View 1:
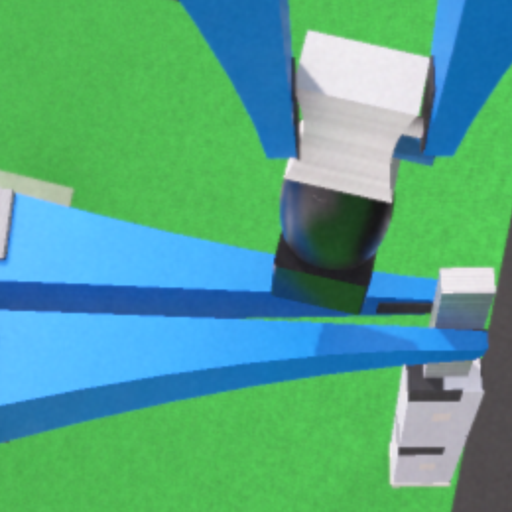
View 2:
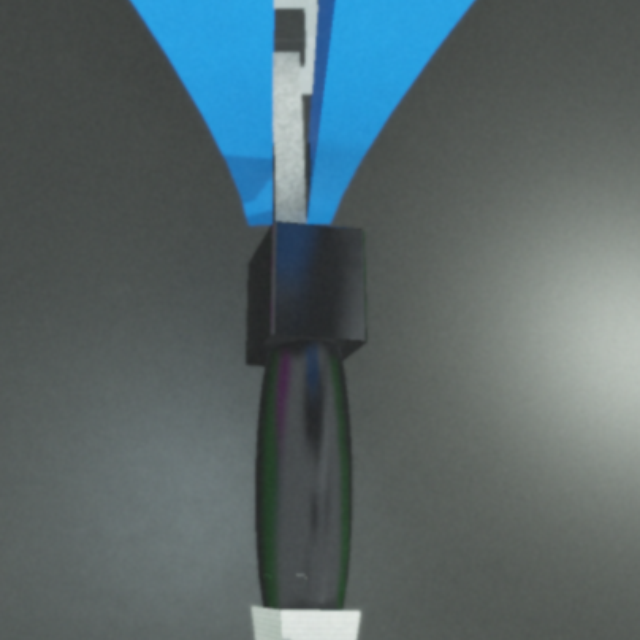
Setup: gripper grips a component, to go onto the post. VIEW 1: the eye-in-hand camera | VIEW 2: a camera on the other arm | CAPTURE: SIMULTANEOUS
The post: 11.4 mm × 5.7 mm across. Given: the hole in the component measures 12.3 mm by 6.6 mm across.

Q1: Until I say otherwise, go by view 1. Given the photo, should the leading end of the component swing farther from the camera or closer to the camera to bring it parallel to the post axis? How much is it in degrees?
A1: Closer, 1°
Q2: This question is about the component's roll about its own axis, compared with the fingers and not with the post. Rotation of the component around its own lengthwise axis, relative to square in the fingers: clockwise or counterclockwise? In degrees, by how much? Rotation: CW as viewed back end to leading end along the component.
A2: Clockwise, 13°
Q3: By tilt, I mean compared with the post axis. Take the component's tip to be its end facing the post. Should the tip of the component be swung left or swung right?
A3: It should be swung right.
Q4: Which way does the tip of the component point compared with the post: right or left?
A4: Left
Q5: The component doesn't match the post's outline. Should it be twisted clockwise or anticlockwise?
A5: anticlockwise
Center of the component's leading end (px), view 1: (322, 276)
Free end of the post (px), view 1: (467, 280)
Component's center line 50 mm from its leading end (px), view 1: (343, 168)
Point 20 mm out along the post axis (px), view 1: (478, 239)
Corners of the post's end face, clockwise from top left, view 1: (440, 268), (493, 267), (495, 292), (441, 293)
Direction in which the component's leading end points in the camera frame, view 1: [-0.10, 0.44, 0.89]
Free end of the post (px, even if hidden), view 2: (293, 314)
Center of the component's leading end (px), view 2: (303, 247)
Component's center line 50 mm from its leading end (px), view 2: (302, 597)
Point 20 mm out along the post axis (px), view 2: (296, 420)
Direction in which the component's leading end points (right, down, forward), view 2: [0.02, -0.94, 0.35]
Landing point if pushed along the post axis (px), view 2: (303, 240)
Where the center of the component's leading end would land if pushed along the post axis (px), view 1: (322, 278)
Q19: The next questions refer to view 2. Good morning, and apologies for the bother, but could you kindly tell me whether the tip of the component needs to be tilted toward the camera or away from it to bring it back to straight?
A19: Away
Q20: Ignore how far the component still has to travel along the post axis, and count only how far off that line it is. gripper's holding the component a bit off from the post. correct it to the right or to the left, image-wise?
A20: to the left
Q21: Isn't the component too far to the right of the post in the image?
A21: Yes
